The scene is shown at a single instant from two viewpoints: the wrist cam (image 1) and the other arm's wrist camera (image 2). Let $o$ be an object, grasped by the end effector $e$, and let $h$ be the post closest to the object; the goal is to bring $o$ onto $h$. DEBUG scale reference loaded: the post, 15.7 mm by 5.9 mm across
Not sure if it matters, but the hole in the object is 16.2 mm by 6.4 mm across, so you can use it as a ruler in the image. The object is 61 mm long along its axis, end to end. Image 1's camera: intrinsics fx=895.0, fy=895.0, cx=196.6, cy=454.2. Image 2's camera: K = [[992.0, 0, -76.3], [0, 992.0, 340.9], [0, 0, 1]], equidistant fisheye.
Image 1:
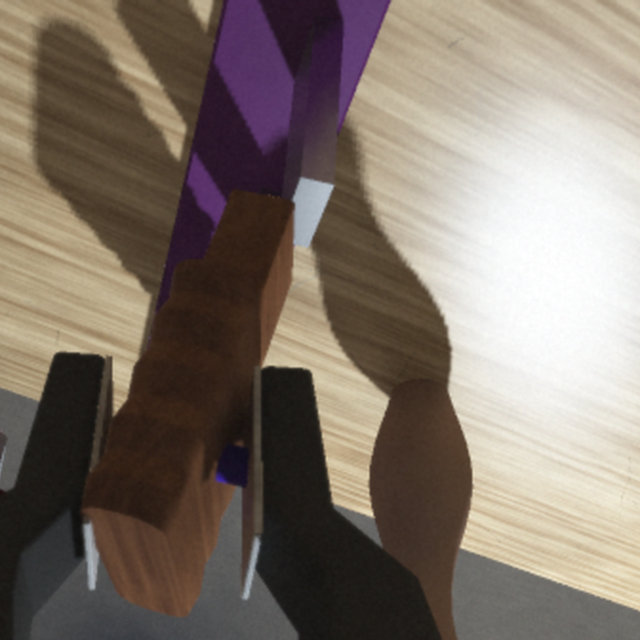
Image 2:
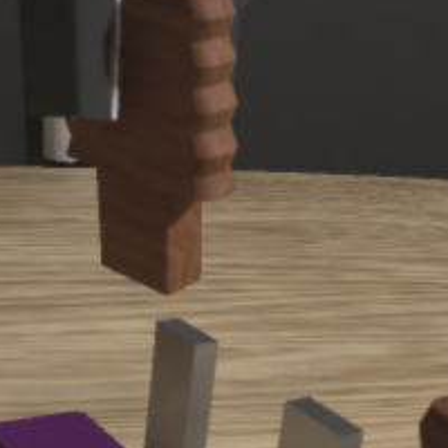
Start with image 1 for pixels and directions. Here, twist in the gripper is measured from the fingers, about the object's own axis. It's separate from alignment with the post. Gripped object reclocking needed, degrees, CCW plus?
-7°
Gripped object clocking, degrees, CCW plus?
+7°
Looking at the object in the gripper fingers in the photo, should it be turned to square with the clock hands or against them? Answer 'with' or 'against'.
with
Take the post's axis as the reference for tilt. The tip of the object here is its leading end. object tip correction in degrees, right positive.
-11
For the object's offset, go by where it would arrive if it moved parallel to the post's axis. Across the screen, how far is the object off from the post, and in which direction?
7 mm to the left
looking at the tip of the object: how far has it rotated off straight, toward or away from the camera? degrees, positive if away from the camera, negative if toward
-5°
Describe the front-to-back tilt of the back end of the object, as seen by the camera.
Leaning away from the camera
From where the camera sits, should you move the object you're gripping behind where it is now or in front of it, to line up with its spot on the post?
Behind
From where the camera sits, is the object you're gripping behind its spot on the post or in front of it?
In front
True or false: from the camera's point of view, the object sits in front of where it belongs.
True
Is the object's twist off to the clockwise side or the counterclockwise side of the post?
counterclockwise
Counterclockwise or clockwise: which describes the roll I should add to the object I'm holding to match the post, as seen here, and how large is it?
Clockwise, 14°.
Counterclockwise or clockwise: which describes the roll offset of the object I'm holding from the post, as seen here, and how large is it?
Counterclockwise, 14°.
